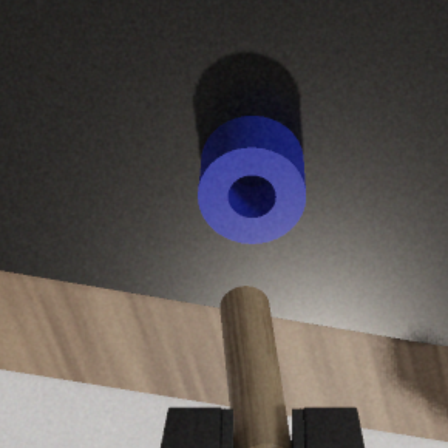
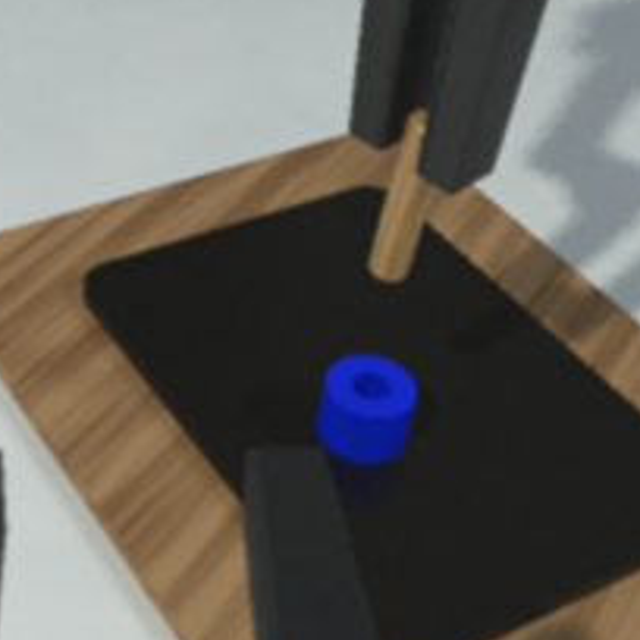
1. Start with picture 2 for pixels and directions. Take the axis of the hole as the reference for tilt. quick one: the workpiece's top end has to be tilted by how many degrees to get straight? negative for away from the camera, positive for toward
-5°
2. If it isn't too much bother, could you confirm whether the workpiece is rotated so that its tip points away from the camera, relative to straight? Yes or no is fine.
Yes
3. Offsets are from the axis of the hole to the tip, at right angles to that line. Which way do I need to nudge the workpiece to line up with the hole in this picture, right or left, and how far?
Right, 1.5 mm
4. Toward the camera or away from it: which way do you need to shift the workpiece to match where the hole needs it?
Away
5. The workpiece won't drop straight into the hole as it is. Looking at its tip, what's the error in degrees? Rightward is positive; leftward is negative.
-3°
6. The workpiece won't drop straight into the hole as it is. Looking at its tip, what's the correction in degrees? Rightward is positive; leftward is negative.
+3°
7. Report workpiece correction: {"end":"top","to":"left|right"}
{"end":"top","to":"left"}
